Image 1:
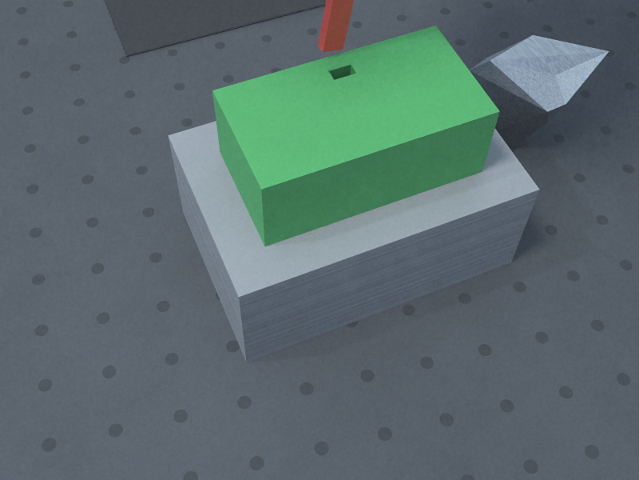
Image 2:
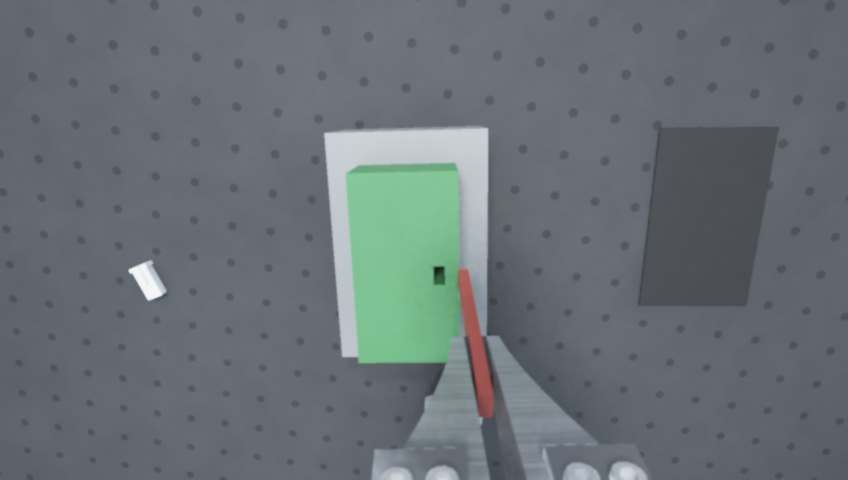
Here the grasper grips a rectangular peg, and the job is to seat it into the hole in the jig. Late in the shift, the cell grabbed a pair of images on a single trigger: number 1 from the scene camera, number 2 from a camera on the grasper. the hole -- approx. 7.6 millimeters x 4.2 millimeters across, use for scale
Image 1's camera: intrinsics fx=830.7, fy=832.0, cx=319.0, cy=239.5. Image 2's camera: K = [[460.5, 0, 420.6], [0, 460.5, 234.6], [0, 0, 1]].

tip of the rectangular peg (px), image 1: [330, 47]
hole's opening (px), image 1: [342, 71]
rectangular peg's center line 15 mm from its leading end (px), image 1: [338, 6]
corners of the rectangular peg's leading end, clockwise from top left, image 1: [317, 44], [338, 41], [343, 49], [322, 52]
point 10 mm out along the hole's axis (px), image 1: [344, 47]
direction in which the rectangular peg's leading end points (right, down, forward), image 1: [-0.16, 0.63, 0.76]
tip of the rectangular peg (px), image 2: [463, 277]
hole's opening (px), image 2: [439, 276]
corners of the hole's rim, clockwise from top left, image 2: [433, 266], [444, 266], [444, 285], [434, 285]
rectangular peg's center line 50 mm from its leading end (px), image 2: [478, 365]
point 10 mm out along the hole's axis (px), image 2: [439, 285]
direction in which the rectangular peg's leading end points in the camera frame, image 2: [0.00, -0.41, 0.91]
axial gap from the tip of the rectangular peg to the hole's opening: 2.4 mm
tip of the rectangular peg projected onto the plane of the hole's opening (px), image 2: [462, 275]
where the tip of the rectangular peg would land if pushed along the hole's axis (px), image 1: [330, 52]
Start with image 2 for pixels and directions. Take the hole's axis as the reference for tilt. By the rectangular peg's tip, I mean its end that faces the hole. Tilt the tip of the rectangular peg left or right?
Right
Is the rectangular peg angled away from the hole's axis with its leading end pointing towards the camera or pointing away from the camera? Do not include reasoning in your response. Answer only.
towards
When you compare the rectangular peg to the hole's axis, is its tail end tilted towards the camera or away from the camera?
away
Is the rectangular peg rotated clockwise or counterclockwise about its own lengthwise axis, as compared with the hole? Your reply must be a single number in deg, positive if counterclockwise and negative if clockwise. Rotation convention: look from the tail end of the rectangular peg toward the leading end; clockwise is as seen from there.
0
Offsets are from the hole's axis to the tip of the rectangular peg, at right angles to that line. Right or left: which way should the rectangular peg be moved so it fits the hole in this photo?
left
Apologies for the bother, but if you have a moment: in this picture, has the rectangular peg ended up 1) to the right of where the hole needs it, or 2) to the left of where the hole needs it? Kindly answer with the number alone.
1
